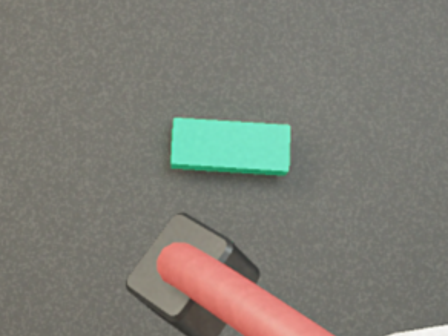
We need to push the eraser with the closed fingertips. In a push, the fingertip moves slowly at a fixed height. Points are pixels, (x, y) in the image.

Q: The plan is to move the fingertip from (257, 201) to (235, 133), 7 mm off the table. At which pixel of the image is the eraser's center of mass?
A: (229, 147)

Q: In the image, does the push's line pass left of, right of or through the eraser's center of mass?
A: Right of it

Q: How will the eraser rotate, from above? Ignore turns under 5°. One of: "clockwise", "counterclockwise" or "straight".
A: counterclockwise
